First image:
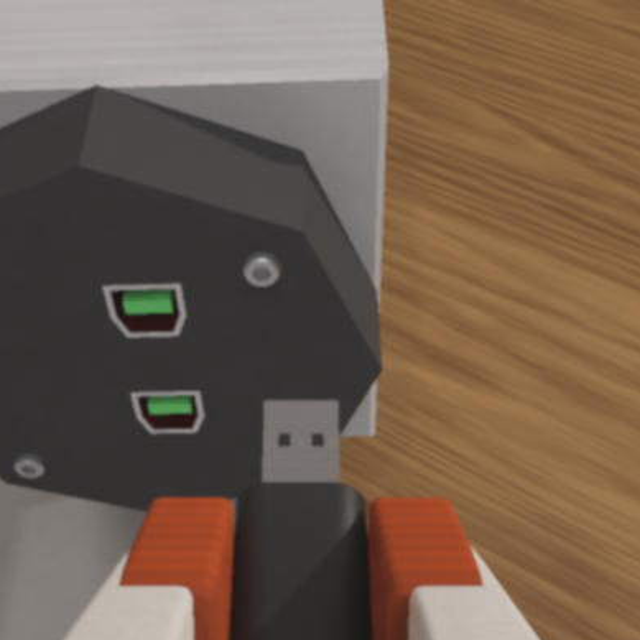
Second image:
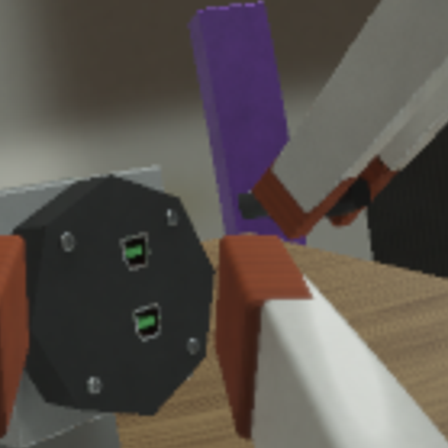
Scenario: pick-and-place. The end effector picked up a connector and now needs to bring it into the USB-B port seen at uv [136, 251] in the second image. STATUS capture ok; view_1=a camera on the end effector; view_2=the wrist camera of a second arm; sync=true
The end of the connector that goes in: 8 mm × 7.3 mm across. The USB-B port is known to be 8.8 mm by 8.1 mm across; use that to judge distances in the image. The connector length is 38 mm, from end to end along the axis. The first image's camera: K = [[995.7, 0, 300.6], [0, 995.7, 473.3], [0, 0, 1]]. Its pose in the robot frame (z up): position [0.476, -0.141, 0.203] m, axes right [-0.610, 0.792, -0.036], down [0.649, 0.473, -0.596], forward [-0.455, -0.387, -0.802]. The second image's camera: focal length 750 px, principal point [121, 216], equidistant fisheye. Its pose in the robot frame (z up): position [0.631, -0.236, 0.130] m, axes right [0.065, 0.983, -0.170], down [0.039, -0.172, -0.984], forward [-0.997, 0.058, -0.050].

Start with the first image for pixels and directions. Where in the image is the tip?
[301, 420]
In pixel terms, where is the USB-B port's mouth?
[147, 311]
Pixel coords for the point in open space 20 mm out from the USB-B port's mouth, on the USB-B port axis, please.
[132, 425]
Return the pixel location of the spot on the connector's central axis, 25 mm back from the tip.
[301, 618]
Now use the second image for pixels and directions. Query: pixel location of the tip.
[247, 205]
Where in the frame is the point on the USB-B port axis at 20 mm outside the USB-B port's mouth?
[185, 249]
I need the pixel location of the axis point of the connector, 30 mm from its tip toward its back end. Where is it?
[334, 196]
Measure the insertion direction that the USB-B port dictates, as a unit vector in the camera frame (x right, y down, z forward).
[-0.65, 0.07, 0.75]
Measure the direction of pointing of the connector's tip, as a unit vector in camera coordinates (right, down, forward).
[-0.65, 0.07, 0.75]
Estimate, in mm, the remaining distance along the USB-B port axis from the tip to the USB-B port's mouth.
26.6 mm
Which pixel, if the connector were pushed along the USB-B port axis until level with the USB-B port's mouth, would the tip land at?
[181, 212]
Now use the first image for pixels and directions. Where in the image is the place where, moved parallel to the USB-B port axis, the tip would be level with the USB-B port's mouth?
[301, 260]
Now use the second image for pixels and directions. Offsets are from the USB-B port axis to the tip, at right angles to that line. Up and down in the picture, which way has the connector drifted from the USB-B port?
Up
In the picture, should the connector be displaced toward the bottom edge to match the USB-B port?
Yes
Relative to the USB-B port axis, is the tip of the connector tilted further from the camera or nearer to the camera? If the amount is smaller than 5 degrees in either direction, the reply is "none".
none
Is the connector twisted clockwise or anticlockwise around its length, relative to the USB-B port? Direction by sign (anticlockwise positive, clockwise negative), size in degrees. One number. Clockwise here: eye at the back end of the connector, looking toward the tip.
-2
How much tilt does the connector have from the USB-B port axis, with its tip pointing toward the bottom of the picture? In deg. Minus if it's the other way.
0
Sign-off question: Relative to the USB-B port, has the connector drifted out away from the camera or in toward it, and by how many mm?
Out away from the camera, 20.1 mm
